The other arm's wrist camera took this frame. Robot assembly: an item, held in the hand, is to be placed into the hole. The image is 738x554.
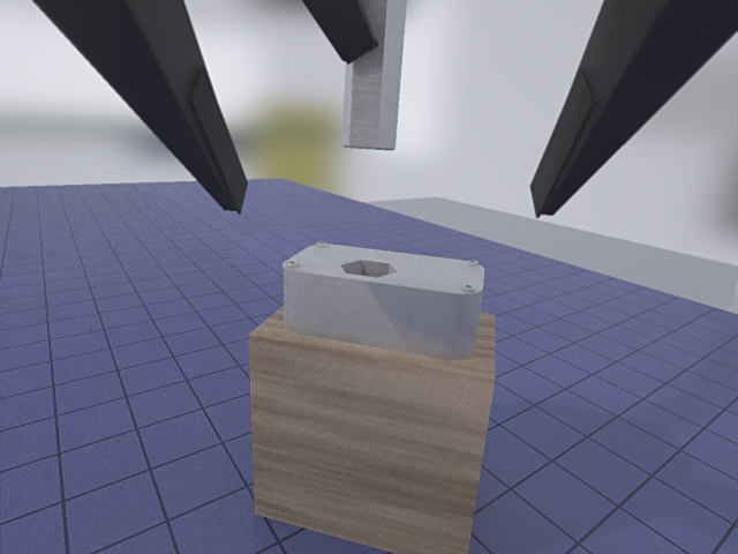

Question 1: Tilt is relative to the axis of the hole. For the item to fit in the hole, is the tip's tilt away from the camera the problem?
No

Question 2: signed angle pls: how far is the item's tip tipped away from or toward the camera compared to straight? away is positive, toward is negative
-3°

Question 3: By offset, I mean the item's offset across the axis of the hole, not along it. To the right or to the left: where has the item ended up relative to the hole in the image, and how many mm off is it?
To the left, 2.7 mm

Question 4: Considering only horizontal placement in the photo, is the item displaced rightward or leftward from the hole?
It's displaced leftward.

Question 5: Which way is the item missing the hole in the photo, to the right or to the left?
It's missing it to the left.
